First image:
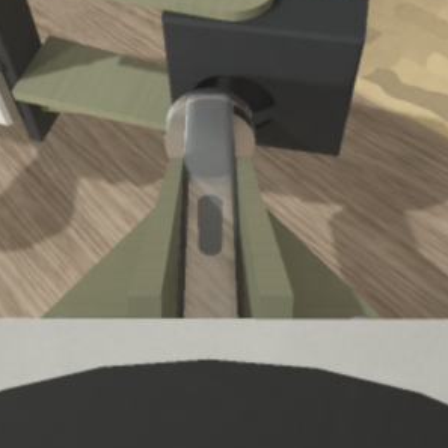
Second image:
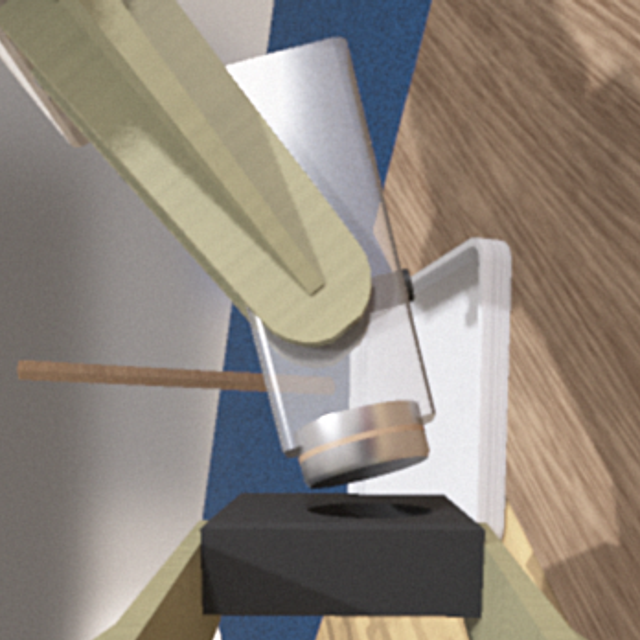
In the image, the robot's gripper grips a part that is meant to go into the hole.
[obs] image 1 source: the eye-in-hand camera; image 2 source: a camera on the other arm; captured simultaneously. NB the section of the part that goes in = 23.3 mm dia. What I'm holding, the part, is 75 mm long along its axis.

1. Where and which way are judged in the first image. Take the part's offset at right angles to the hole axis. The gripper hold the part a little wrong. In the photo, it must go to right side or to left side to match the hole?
Right side

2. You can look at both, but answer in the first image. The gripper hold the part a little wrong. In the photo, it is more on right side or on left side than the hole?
Left side

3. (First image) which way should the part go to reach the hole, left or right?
right

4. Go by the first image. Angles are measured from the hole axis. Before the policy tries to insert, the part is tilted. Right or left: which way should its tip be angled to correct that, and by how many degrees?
Right, 9 degrees

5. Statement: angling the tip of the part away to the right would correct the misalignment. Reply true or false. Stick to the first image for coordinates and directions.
true

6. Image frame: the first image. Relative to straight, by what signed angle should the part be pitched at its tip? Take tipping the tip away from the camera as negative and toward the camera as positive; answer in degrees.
+16°
